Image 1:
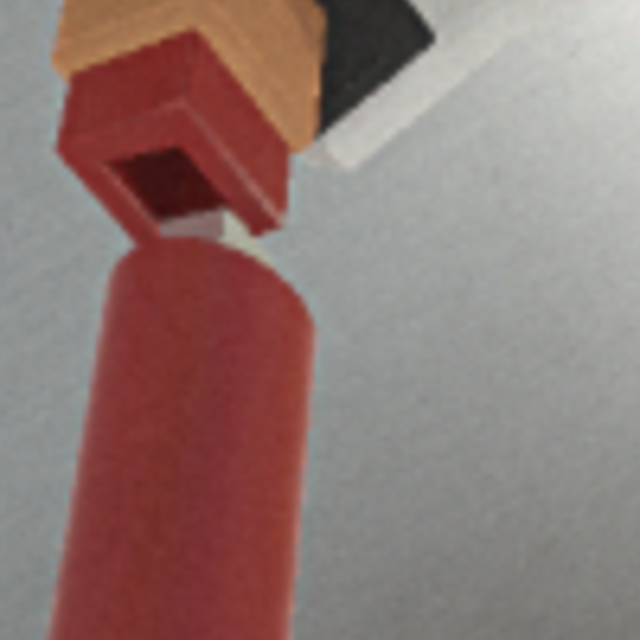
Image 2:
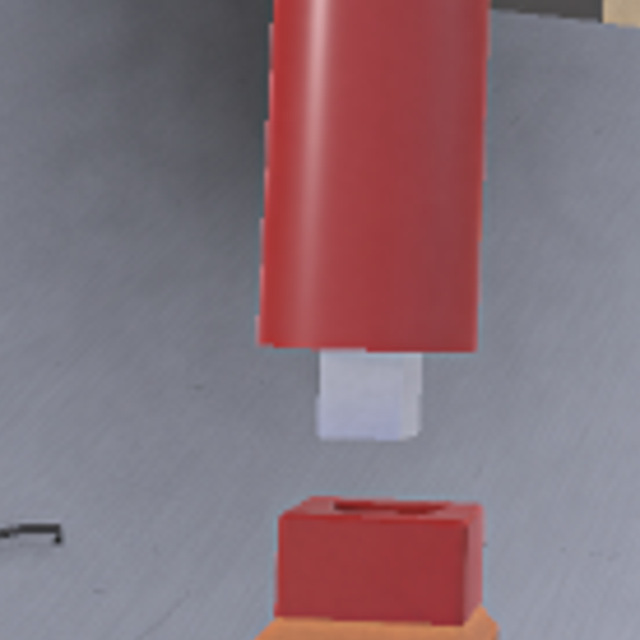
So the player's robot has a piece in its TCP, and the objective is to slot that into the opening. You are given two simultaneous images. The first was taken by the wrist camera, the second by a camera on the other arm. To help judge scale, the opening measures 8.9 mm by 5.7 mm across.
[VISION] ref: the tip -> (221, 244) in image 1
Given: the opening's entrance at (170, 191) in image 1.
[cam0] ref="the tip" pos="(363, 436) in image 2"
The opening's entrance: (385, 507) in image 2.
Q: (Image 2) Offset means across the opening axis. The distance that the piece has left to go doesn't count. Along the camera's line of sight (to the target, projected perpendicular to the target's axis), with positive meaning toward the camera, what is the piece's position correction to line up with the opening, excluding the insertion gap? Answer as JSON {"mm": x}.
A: {"mm": -4}
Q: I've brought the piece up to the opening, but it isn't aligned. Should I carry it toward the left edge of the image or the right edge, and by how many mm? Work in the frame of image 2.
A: The right edge, 2 mm
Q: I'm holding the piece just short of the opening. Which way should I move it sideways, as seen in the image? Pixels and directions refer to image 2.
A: Right.
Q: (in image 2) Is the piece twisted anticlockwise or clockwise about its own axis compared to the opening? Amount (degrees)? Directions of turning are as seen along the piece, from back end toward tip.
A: anticlockwise, 2 deg
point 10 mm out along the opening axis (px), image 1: (154, 297)
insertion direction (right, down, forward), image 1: [0.01, -0.67, 0.75]
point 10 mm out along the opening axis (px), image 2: (390, 377)
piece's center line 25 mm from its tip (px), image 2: (377, 107)
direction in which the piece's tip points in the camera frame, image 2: [-0.03, 1.00, -0.08]
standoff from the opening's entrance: 6 mm
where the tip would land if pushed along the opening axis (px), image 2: (360, 514)
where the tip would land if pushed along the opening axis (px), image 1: (229, 183)
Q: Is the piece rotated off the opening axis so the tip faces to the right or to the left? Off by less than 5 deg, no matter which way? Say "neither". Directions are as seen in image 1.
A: neither
